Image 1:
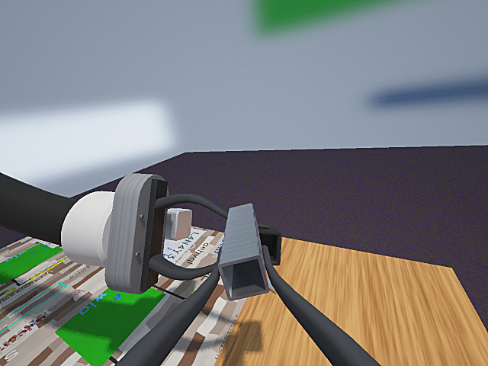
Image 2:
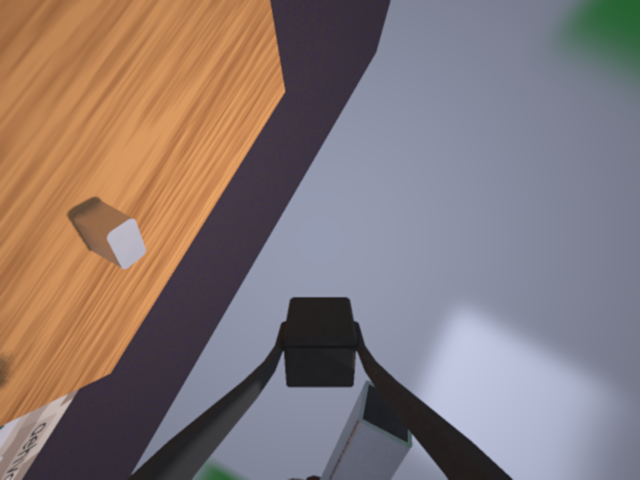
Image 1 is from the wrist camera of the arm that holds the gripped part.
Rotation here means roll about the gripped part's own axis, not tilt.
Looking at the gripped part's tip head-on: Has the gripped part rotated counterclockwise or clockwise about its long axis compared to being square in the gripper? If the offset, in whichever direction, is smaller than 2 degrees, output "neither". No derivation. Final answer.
clockwise
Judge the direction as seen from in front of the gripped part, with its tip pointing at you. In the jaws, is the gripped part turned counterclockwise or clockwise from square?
clockwise
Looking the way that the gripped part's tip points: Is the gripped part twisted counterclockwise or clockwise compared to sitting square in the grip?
counterclockwise
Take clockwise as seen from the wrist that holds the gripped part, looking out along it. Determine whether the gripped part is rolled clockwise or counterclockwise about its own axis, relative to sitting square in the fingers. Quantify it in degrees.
13 degrees counterclockwise
